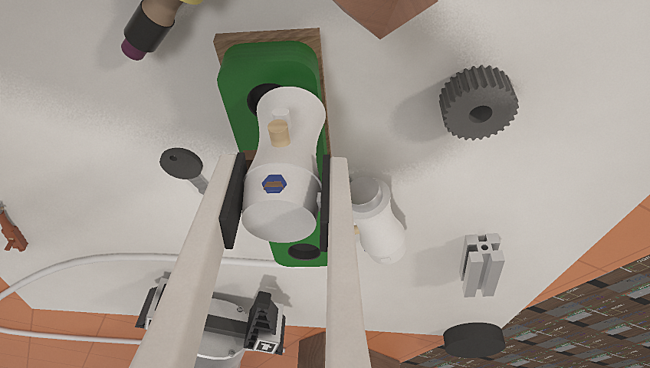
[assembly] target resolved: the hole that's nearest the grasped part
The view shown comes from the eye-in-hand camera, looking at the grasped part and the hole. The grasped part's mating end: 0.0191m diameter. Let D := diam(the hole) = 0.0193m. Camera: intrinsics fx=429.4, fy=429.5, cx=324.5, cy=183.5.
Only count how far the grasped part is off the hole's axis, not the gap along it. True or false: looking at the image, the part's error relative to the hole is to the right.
True

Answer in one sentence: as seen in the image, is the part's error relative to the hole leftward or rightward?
Its error is rightward.

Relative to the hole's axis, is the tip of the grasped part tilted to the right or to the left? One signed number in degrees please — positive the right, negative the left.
0

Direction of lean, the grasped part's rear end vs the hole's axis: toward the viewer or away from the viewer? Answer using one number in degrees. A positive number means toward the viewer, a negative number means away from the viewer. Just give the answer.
0

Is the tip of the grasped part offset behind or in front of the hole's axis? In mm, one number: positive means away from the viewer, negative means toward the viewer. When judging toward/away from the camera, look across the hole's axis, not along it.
-1.7
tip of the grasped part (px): (292, 103)
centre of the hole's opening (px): (272, 103)
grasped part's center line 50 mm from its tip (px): (281, 201)
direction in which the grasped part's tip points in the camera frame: [0.03, -0.77, 0.64]

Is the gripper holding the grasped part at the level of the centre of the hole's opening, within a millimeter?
yes
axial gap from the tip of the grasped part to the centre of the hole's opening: 0.1 mm
